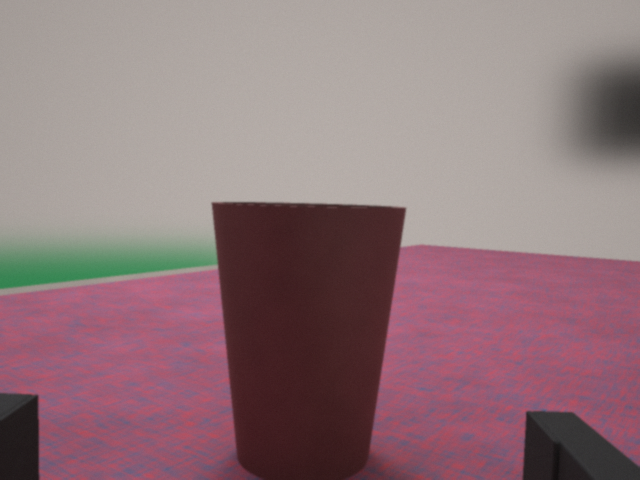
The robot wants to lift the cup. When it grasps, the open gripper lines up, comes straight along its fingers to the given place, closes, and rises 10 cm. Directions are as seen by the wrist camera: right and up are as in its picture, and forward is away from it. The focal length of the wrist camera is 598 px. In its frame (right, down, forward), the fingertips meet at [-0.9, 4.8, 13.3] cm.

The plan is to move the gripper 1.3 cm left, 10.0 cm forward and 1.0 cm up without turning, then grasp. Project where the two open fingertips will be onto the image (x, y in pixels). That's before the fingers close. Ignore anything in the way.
[127, 333] and [402, 342]

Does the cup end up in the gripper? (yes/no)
yes
